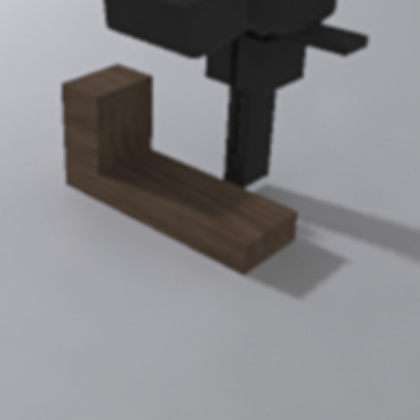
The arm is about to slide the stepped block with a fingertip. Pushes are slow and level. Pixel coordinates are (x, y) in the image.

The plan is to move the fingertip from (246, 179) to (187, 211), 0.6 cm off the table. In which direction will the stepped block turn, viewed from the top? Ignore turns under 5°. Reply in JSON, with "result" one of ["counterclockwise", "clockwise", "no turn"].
{"result": "clockwise"}
